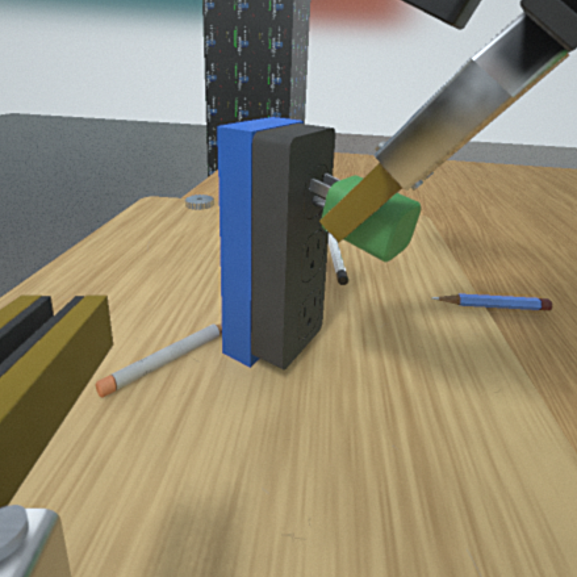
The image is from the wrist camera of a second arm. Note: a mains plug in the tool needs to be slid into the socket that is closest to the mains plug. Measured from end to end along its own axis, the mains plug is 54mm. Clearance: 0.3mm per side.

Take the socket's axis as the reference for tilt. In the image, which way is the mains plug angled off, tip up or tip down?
Tip up
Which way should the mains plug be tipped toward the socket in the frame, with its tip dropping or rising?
dropping
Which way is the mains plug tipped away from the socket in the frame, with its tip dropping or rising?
rising
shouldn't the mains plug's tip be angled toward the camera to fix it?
yes
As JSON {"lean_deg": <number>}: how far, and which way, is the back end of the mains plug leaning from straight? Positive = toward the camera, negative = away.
{"lean_deg": 4}
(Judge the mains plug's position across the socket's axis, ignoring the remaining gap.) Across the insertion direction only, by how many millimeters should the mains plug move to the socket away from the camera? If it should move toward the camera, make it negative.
+7 mm
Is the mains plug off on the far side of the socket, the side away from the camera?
No
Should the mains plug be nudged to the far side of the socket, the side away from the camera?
Yes
